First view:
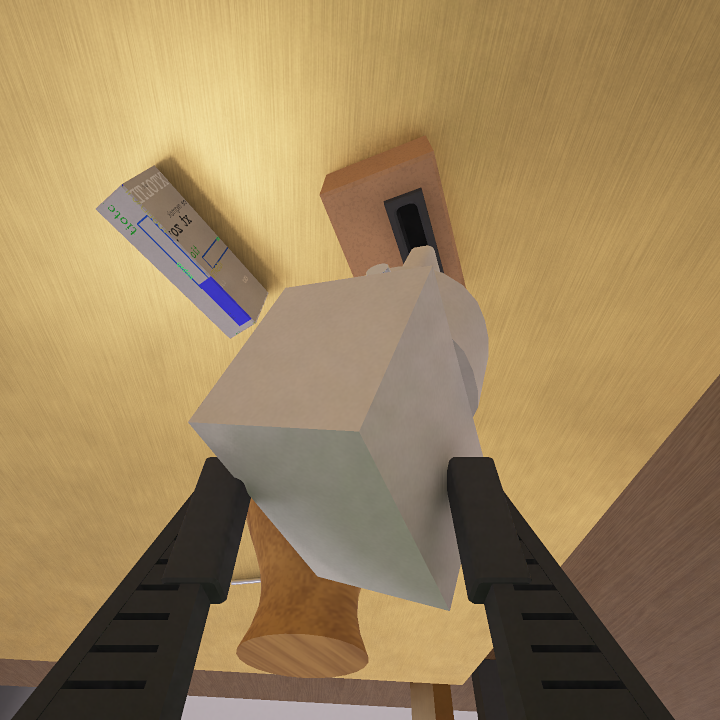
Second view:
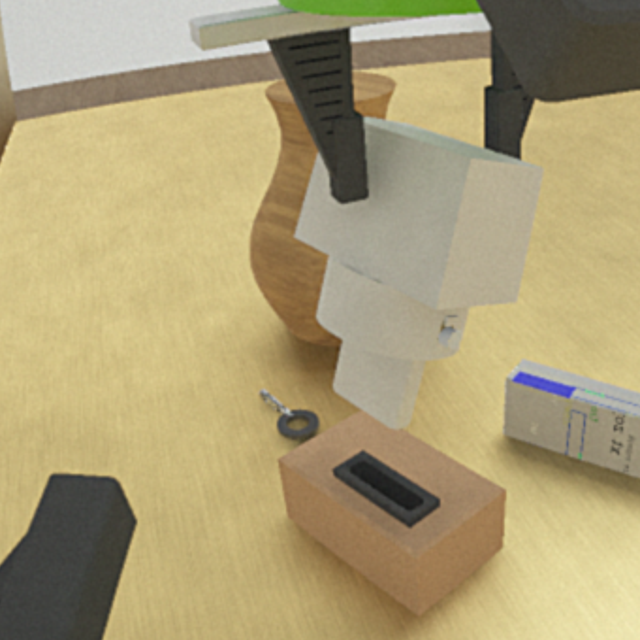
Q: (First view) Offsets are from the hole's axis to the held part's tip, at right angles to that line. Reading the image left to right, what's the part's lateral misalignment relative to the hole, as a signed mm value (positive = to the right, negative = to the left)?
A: +2 mm

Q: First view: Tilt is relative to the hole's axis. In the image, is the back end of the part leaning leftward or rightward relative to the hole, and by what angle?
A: Leftward, 19°

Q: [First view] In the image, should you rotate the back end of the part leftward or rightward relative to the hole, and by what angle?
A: Rightward, 19°

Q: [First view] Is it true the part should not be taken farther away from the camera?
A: Yes

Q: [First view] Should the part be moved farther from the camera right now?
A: No

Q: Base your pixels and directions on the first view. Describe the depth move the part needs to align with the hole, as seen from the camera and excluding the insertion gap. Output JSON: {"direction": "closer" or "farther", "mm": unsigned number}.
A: {"direction": "closer", "mm": 2}

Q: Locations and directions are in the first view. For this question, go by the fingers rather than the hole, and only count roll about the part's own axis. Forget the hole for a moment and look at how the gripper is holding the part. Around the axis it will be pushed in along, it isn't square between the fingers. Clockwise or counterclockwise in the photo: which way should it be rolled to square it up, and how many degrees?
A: clockwise, 21 degrees
